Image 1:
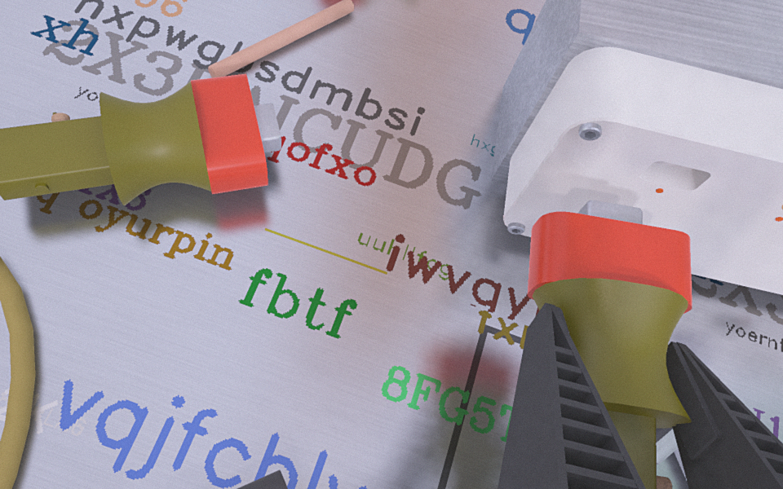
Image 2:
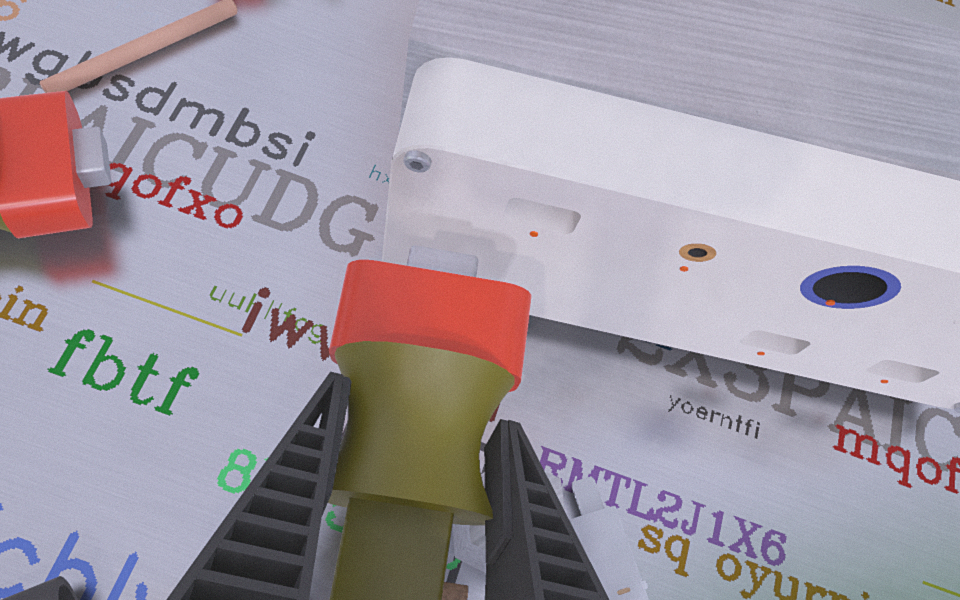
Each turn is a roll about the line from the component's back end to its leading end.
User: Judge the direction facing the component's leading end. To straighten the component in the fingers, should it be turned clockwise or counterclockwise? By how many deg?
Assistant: 12° counterclockwise

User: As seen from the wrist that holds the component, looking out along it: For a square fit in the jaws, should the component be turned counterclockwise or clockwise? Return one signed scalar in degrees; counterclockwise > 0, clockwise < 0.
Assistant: -12

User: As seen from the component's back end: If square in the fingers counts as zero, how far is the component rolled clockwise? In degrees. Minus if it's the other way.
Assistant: -12

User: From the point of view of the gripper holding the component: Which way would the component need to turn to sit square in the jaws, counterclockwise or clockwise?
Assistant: Clockwise
